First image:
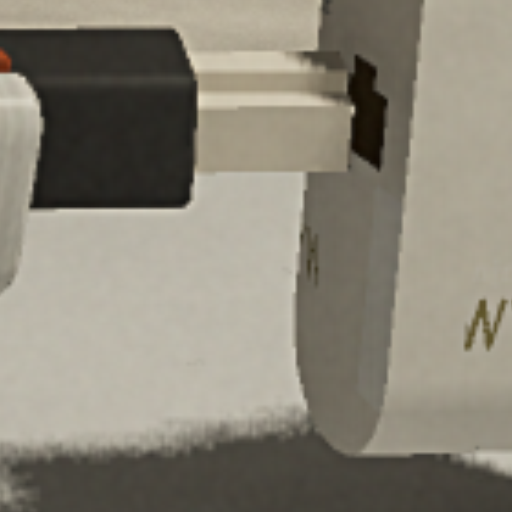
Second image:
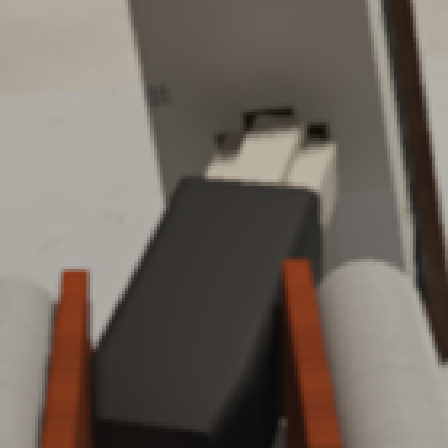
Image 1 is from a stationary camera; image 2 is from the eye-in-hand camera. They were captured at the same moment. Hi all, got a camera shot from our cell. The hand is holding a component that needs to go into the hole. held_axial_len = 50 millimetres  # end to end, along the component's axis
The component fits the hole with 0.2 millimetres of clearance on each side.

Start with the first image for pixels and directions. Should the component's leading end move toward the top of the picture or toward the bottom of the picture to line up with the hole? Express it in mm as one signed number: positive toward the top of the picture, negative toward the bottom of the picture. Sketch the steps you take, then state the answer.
Tip at (340, 114), hole at (360, 119)
Gap along the axis ≈ 2.5 mm
Pushed straight in, it lands at (365, 114)
Its miss has a component of 4.4 px toward the top of the picture
Scale that way ≈ 10.51 px/mm
Offset = 4.4 / 10.51 = 0.4 mm
Answer: -0.4
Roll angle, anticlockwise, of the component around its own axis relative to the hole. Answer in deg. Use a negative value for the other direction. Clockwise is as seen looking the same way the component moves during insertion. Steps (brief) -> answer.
Across its tip, its midline runs from (338, 157) to (343, 71)
Matched to the hole, that would run from (339, 159) to (342, 69)
So it's rolled about 8° clockwise
Answer: -8
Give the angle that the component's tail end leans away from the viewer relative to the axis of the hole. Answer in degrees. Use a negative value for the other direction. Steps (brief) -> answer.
If it were straight, the component would be seen about 69° from end-on
It's seen about 79° from end-on
Its tail end leans 79 - 69 = 10° away from the viewer, so its tip points toward the viewer
Answer: 10
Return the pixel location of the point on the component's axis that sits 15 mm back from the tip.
(184, 116)
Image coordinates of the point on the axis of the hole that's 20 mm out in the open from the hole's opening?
(161, 119)
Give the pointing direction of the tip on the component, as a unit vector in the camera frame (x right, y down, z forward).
[1.00, -0.01, 0.09]
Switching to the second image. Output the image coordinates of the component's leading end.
(282, 161)
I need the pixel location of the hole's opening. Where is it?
(275, 158)
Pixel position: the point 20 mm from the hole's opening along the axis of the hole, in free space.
(264, 248)
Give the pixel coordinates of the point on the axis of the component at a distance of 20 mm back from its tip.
(239, 265)
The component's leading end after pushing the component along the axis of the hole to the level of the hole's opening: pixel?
(284, 151)
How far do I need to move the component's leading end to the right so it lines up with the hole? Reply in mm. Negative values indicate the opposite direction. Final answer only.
-0.8
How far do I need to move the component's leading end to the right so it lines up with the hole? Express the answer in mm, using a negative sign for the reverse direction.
-0.8
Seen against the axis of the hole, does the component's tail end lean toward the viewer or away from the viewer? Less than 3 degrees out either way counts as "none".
Away
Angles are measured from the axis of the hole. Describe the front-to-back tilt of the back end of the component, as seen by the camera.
Leaning away from the camera
